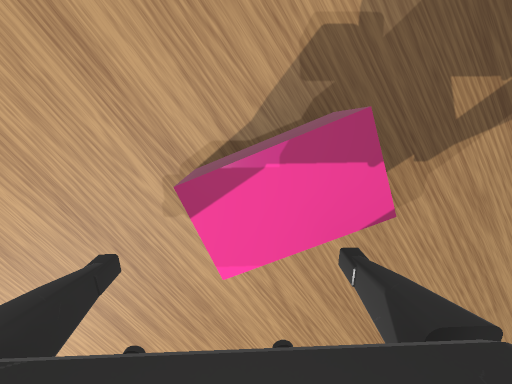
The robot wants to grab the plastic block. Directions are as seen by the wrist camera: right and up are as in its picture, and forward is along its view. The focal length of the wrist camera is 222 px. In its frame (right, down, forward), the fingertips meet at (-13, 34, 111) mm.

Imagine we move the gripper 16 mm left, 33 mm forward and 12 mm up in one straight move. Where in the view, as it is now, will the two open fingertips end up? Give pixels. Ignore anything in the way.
(126, 228) and (295, 223)

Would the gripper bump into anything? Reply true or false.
true
